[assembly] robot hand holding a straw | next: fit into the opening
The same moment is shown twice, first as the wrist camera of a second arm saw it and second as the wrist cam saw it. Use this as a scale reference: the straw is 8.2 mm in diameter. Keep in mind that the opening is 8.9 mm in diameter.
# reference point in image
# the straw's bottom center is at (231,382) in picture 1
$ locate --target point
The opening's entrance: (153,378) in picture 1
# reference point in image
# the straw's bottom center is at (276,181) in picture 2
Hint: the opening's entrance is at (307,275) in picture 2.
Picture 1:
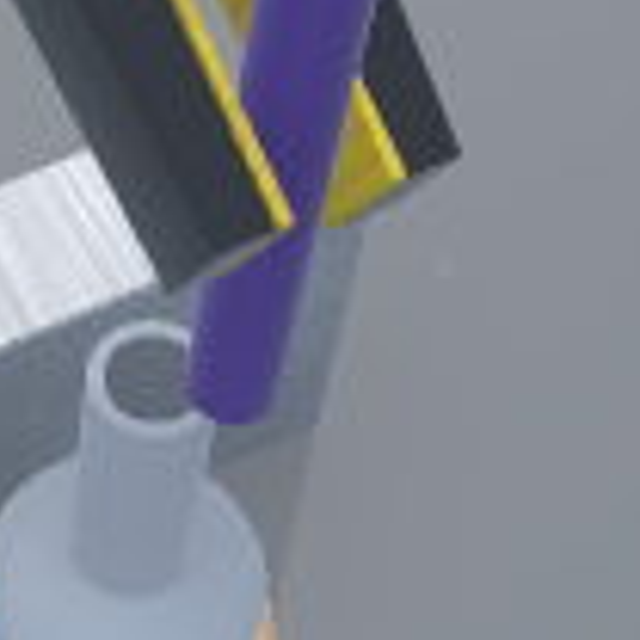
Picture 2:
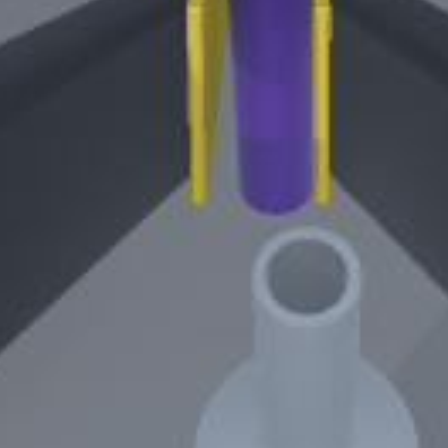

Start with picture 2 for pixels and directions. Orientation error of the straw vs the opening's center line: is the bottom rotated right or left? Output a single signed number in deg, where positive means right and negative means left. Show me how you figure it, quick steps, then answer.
Bottom at (276,181)
20 mm back along its center line: (272,58)
If it were straight, that would be at (273,59)
The difference has a component of 1.6 px left
At about 10.04 px/mm, that's 1.6 / 10.04 = 0.2 mm
Its tail end leans asin(0.2 / 20) = 1° that way, so its bottom points right
Answer: +1
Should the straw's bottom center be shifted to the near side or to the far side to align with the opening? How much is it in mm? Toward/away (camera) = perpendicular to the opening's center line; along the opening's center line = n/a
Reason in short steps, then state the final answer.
Picture 2: bottom at (276,181), opening at (307,275)
Picture 1: bottom at (231,382), opening at (153,378)
Let g be the gap along the axis, d the offset away from picture 2's camera, and s the offset to the right in picture 2
s ≈ -3.2 mm
In picture 2 it looks 9.4 mm out along the axis: 0.52 g + 0.85 d + 0.02 s = 9.4
In picture 1 it looks 0.7 mm out along the axis: 0.5 g - 0.69 d - 0.51 s = 0.7
Solving: g = 7.3 mm, d = 6.7 mm
Answer: 6.7 mm to the near side
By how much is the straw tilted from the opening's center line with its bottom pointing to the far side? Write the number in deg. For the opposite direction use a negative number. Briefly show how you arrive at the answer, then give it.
Bottom at (276,181)
20 mm back along its center line: (272,58)
If it were straight, that would be at (273,59)
The difference has a component of 1.1 px to the far side
At about 7.89 px/mm, that's 1.1 / 7.89 = 0.1 mm
Its tail end leans asin(0.1 / 20) = 0° that way
Answer: 0
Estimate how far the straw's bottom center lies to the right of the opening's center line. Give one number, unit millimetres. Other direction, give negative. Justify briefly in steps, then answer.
Bottom at (276,181), opening at (307,275)
Gap along the axis ≈ 7.2 mm
Pushed straight in, it lands at (277,221)
Its miss has a component of 29.3 px left
Scale that way ≈ 9.14 px/mm
Offset = 29.3 / 9.14 = 3.2 mm
Answer: -3.2
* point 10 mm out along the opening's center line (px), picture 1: (162,319)
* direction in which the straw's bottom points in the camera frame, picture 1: [-0.01, 0.56, 0.83]
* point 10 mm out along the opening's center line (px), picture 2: (307,220)
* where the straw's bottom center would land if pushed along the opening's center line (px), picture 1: (223,424)
